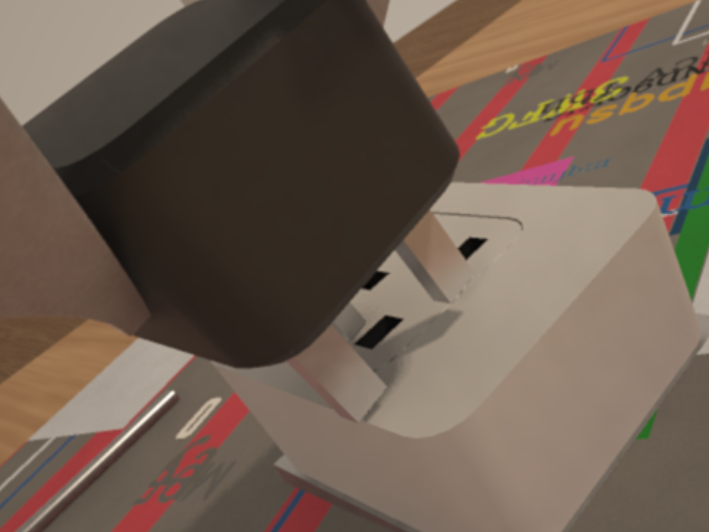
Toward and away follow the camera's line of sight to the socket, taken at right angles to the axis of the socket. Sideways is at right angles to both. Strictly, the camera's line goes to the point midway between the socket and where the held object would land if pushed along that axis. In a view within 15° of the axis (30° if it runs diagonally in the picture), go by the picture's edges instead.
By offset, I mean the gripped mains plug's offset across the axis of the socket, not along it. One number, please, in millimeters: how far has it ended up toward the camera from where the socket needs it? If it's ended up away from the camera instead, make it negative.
+19.0 mm

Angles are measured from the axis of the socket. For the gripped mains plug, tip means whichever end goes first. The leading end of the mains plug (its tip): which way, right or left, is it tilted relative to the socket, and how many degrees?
Right, 7°

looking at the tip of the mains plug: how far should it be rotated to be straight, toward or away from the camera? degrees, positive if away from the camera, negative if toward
-3°

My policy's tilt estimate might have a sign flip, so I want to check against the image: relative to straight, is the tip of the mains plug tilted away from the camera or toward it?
The tip is tilted away from the camera.

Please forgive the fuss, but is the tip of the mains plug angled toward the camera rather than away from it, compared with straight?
No

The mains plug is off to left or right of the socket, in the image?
Left
